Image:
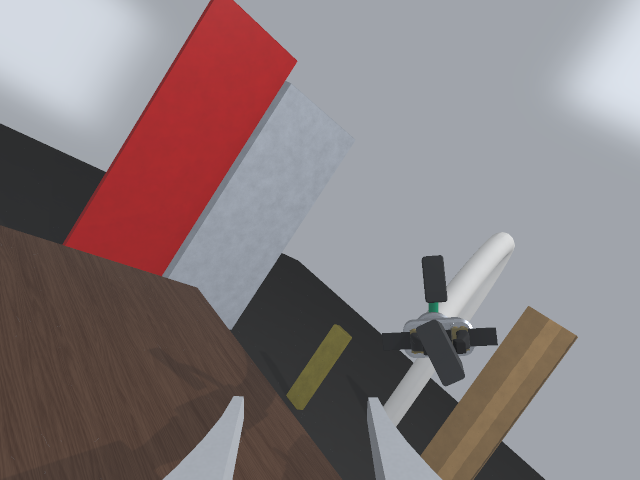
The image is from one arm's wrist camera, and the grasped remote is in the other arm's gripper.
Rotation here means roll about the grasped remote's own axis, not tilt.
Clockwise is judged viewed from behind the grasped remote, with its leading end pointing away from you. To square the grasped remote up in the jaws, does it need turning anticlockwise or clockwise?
anticlockwise
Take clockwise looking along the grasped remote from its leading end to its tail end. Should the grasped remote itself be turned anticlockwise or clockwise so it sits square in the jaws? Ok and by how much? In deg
clockwise, 22°
